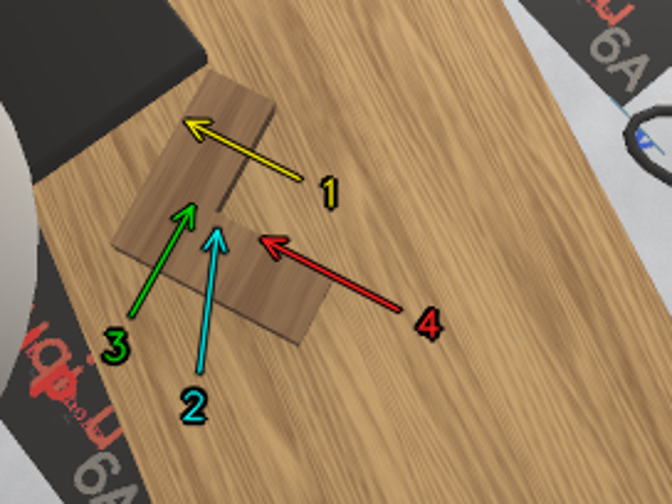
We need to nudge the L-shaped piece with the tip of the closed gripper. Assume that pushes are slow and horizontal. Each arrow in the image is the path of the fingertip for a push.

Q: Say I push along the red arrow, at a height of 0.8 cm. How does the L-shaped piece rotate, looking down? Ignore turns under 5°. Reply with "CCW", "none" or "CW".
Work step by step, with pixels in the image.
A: The push goes from (398, 310) to (263, 239).
In the image, it goes mostly left.
The center of mass is at (219, 216).
The push's line passes through the center of mass.
Pushing left, through the center of mass, slides it with almost no turn.
Answer: none
